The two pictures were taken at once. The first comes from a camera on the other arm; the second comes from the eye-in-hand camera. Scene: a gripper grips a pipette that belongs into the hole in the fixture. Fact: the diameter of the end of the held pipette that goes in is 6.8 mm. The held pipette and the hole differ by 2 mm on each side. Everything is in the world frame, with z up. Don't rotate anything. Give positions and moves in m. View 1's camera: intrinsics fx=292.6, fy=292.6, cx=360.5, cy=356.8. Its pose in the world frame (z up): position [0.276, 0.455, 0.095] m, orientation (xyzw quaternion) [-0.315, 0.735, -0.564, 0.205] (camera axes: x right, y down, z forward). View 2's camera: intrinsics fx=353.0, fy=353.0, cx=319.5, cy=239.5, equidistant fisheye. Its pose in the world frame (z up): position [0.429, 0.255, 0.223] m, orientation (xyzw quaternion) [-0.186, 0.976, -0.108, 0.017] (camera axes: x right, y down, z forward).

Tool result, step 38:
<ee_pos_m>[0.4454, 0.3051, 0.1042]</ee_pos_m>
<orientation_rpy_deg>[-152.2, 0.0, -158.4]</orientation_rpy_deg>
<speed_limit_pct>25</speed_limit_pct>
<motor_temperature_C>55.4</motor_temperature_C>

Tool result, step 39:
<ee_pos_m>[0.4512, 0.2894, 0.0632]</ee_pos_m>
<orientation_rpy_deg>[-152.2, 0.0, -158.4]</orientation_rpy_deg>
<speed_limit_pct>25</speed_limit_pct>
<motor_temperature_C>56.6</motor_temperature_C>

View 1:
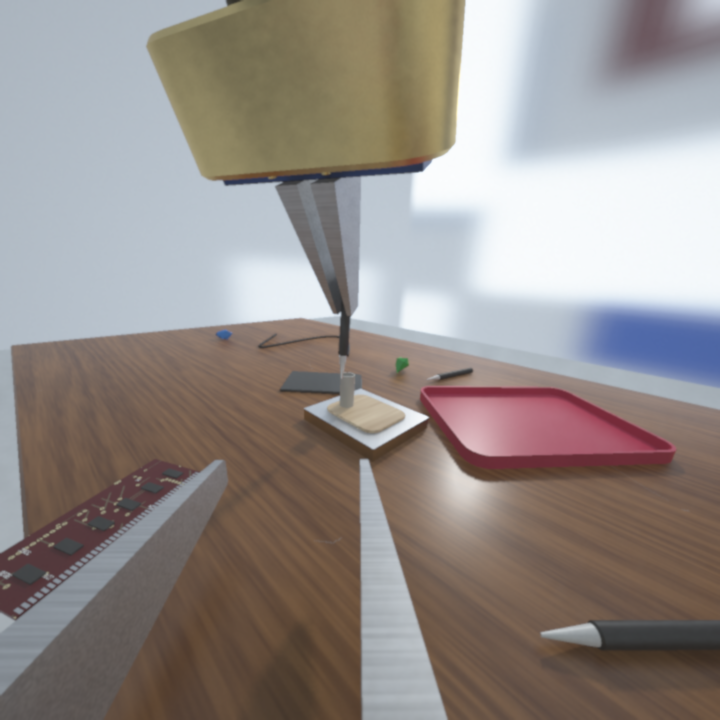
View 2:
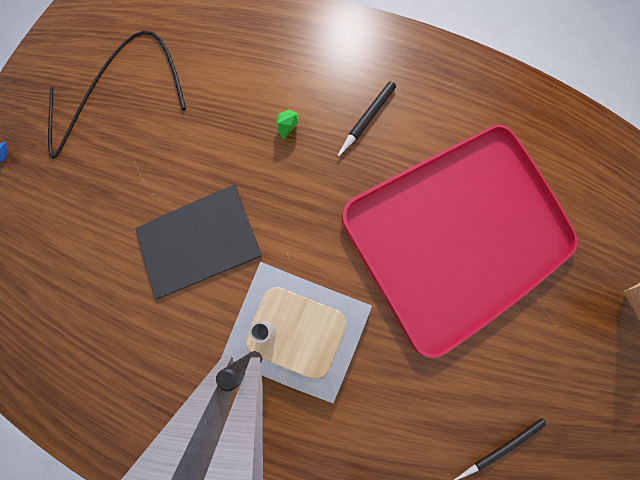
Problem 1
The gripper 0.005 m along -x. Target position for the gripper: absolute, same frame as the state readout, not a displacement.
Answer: [0.4462, 0.2894, 0.0632]

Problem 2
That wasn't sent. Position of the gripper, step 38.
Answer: [0.4454, 0.3051, 0.1042]

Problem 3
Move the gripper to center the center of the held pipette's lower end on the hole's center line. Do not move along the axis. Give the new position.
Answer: [0.4565, 0.2765, 0.0632]
